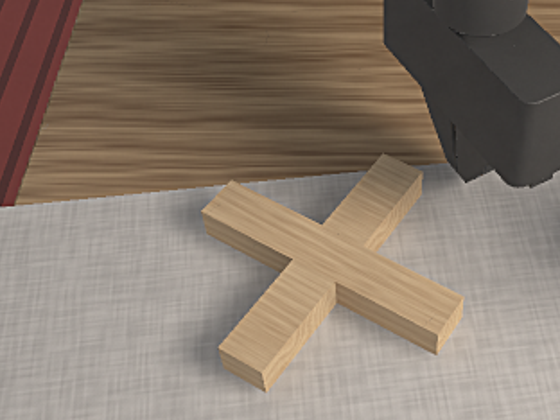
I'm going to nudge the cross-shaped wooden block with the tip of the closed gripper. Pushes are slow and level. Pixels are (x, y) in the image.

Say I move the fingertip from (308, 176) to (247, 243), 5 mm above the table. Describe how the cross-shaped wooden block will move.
It slides, and turns counterclockwise by about 25° (seen from above).
